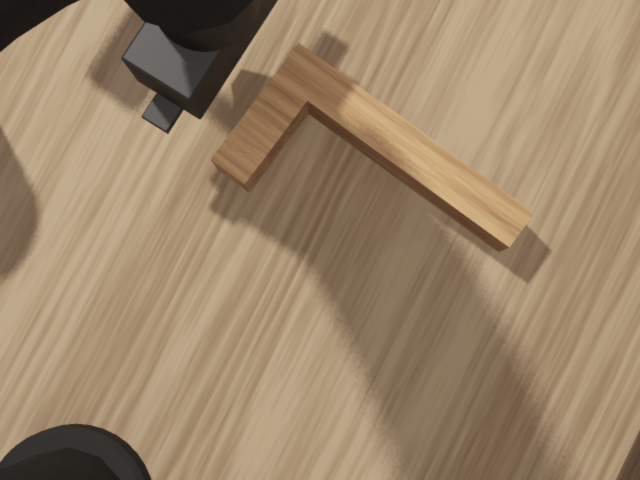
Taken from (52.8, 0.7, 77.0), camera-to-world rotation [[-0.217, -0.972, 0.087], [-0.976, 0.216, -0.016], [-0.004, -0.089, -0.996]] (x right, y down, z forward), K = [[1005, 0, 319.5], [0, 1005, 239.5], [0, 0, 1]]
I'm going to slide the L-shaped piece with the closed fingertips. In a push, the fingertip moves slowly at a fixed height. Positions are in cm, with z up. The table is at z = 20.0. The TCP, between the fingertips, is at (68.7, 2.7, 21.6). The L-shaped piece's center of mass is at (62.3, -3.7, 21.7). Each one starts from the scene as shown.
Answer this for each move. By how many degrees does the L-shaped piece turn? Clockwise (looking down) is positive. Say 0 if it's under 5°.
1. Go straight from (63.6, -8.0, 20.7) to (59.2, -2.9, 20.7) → 35
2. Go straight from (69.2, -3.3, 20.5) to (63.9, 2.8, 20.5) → -38
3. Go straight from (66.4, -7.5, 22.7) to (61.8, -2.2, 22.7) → -18
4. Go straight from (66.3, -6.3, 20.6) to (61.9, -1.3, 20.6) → -30
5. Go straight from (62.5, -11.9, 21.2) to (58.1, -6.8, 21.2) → 22
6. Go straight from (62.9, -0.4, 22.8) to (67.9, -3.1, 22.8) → 22
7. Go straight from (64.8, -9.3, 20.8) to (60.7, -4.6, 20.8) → 21
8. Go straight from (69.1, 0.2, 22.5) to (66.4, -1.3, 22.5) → 0
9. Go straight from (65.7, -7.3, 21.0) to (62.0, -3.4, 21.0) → 0
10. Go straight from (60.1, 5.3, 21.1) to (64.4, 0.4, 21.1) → 20
